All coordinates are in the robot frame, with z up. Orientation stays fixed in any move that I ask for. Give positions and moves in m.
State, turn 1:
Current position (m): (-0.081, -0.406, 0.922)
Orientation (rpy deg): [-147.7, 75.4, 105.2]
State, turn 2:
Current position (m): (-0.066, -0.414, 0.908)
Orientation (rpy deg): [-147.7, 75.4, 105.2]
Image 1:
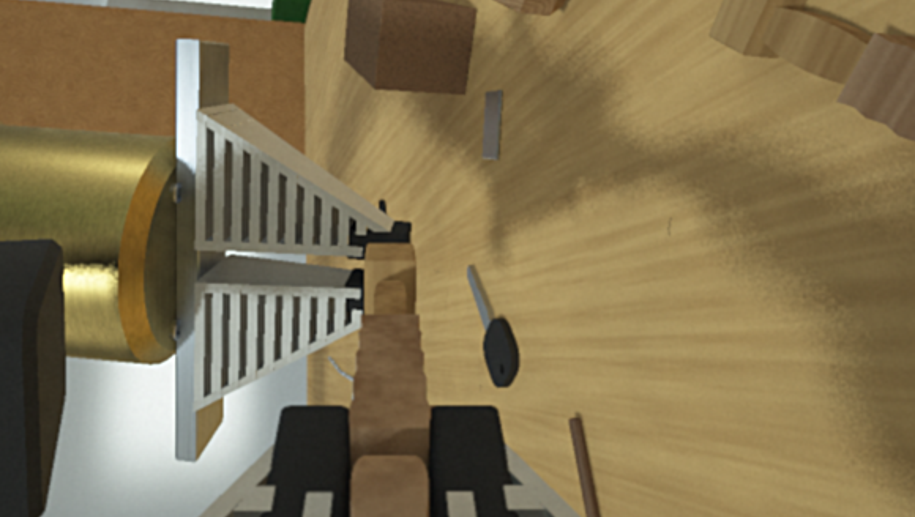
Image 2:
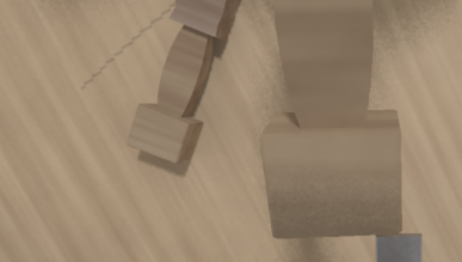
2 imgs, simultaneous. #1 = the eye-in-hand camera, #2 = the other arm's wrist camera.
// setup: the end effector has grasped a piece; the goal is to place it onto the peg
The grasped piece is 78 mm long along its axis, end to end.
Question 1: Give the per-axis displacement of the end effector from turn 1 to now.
(0.015, -0.008, -0.014)
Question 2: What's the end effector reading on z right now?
0.908 m
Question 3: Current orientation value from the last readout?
[-147.7, 75.4, 105.2]
